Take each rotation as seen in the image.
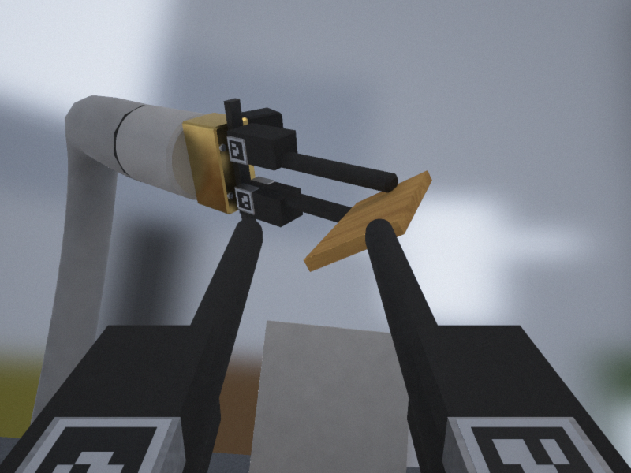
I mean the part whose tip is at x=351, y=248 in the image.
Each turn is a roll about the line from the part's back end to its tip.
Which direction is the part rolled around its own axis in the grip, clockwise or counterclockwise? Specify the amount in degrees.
29° counterclockwise
